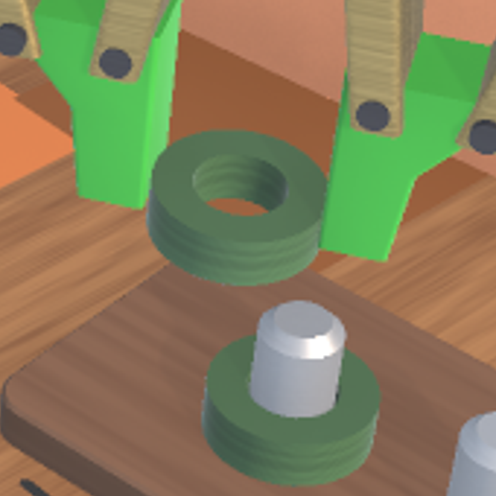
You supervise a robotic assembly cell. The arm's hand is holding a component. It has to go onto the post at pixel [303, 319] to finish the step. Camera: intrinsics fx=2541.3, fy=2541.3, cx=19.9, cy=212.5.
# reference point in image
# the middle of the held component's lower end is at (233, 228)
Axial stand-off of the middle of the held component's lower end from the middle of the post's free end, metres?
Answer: 0.0080 m
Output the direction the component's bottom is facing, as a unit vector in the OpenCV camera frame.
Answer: [-0.06, 0.77, 0.64]
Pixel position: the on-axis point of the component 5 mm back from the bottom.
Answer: (237, 201)
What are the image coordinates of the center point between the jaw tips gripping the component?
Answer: (240, 199)
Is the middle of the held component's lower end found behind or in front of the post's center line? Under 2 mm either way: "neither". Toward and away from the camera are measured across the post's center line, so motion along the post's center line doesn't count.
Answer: Behind
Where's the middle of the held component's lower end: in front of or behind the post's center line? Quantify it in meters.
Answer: 0.0083 m behind
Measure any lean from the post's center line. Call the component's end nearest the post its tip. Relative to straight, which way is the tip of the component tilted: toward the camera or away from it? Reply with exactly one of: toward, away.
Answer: away
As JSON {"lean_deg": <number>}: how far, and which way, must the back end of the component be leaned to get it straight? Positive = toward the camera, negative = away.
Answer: {"lean_deg": -3}
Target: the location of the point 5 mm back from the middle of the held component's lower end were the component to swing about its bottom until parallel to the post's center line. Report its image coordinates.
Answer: (237, 200)
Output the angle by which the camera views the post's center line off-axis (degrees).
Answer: 52
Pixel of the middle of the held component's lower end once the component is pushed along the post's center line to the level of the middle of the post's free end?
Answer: (228, 272)
